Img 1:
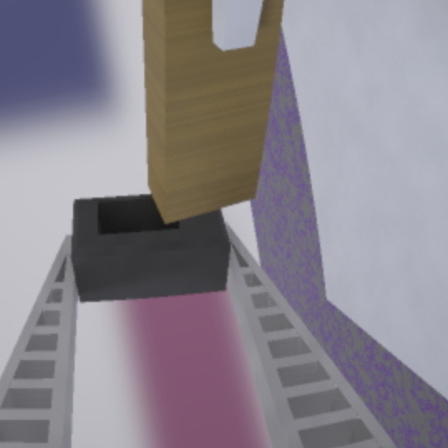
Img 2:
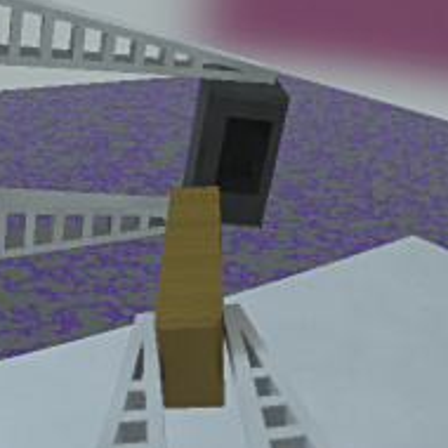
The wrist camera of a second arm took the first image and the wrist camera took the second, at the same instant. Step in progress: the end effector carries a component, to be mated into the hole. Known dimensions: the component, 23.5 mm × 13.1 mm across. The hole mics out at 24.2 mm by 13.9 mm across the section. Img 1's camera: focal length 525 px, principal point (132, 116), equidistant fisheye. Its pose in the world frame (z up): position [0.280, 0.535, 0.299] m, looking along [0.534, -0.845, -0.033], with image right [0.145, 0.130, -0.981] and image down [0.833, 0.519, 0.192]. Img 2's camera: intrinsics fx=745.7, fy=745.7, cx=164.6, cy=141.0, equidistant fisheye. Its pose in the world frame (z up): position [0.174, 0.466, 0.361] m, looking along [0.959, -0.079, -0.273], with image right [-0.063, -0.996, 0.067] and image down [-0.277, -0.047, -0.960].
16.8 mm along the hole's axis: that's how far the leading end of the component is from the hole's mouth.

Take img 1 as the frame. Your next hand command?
Tilt the component's rear end 7° away from the viewer, pivoting on its tip. Turn it 13° clockwise, as seen from its rear end. Move the component 16.3 mm to the left and 11.4 mm away from the viewer. Then guide it straight in.
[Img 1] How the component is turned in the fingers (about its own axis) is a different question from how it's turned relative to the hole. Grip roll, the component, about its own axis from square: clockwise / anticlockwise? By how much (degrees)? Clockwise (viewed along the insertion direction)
0°
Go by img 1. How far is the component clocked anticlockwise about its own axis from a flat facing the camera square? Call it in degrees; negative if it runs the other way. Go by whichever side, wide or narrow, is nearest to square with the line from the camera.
25
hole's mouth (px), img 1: (140, 214)
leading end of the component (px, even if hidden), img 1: (201, 195)
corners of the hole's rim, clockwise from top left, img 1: (97, 202), (179, 195), (185, 228), (97, 234)
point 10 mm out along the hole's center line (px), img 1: (138, 188)
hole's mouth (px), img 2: (243, 157)
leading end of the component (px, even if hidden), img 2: (197, 223)
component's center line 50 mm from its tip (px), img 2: (192, 324)
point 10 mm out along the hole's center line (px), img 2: (248, 170)
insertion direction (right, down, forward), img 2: [-0.06, -0.37, 0.93]
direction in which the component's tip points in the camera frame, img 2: [0.06, -0.35, 0.93]
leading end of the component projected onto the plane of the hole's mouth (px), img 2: (192, 197)
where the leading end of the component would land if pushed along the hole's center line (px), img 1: (199, 242)
